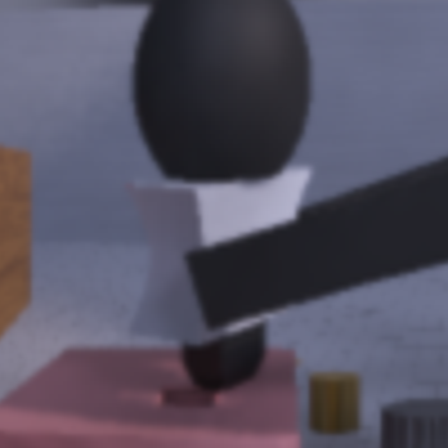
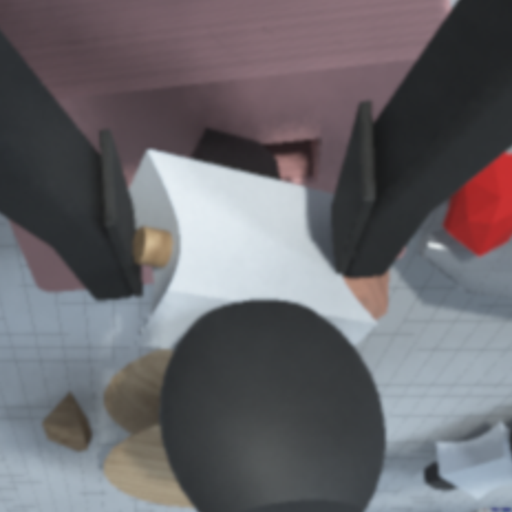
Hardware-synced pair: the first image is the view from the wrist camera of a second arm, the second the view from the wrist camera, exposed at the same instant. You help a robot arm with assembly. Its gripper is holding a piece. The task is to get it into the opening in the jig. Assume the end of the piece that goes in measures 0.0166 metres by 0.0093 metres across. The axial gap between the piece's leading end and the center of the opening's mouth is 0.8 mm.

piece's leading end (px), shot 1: x=225, y=382
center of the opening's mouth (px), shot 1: x=187, y=396
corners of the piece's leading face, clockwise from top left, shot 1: x=195, y=387, x=227, y=373, x=254, y=378, x=223, y=392
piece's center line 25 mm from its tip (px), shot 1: x=224, y=260
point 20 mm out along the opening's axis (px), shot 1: x=186, y=292
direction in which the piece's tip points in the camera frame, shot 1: [0.00, 1.00, 0.06]
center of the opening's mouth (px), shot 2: x=272, y=165
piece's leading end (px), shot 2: x=224, y=147
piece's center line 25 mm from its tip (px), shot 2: x=244, y=257
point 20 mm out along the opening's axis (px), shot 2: x=278, y=251
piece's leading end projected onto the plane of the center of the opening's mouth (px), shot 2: x=224, y=144
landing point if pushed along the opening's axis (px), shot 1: x=225, y=386

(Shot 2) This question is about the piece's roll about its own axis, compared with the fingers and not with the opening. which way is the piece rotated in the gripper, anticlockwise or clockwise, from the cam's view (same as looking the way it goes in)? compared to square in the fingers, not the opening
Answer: clockwise

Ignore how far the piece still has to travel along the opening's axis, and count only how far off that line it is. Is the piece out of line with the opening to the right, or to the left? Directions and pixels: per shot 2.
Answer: left

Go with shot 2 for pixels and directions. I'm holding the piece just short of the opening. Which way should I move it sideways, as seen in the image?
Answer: Right.

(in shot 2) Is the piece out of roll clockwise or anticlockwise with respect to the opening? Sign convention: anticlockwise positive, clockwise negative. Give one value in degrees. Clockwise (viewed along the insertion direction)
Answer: -29

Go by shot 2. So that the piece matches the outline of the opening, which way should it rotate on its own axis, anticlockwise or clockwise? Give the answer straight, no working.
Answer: anticlockwise

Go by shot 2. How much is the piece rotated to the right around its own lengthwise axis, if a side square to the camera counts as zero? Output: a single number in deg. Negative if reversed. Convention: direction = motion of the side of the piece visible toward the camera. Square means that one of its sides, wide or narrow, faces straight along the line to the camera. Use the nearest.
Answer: 35

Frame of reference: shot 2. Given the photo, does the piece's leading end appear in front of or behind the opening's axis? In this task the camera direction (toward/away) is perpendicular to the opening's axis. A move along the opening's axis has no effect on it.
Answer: in front

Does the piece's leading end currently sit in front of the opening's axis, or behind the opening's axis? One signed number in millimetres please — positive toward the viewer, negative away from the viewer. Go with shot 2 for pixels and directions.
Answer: 7.2
